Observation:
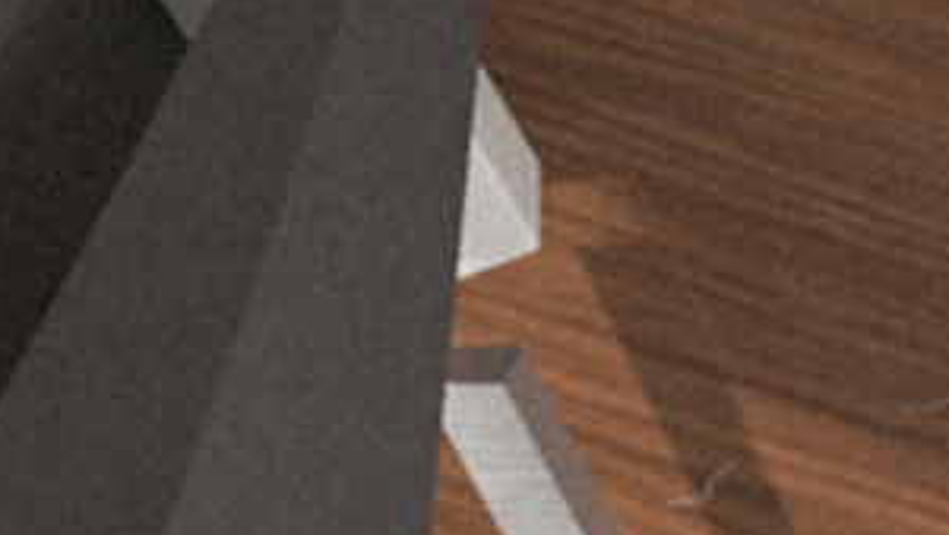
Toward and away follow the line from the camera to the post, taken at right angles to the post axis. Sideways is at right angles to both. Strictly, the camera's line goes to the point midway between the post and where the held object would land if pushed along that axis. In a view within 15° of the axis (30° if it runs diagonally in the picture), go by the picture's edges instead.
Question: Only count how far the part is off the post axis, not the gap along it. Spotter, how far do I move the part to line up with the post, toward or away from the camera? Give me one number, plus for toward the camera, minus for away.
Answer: +4.5 mm
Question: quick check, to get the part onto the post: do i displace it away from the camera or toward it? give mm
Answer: toward the camera, 4.5 mm
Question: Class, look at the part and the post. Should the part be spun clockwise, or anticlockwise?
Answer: clockwise
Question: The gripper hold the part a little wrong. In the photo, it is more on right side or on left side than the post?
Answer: Right side
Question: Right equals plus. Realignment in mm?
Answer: -3.2 mm
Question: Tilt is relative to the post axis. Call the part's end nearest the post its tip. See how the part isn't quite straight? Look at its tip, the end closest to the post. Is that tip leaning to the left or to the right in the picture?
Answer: Right
